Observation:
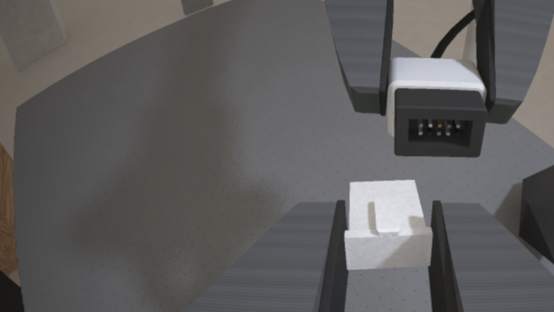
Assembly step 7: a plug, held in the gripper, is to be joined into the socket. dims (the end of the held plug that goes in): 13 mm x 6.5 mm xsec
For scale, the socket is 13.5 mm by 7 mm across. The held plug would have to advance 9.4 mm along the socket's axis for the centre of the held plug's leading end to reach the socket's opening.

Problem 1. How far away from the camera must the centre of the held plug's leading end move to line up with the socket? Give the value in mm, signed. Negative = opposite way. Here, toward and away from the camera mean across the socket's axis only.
-7.8
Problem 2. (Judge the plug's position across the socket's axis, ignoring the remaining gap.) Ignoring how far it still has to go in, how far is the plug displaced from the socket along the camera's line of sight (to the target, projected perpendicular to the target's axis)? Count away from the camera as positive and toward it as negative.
+7.8 mm
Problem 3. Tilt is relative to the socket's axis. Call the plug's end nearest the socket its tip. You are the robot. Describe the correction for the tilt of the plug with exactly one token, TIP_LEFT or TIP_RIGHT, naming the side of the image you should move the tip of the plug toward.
TIP_RIGHT
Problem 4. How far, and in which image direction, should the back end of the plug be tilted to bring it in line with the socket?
5° to the left
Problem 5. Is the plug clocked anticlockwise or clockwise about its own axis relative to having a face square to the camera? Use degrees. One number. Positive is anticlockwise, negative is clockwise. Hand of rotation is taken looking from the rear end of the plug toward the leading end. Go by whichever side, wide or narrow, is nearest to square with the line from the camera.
-5
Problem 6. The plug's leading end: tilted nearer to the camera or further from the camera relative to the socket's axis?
Further
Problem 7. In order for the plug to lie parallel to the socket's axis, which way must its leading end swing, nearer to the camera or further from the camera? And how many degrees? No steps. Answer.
9° nearer
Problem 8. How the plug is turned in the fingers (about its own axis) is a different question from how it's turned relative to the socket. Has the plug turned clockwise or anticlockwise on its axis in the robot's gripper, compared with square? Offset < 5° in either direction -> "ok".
ok
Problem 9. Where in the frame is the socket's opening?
(440, 133)
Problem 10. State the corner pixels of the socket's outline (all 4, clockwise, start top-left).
(408, 118), (473, 120), (469, 147), (407, 146)
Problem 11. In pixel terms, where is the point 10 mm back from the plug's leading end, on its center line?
(385, 222)
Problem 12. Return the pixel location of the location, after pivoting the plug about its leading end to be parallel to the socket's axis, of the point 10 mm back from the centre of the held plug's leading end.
(381, 228)
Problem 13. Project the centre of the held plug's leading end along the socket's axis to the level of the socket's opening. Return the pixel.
(383, 166)
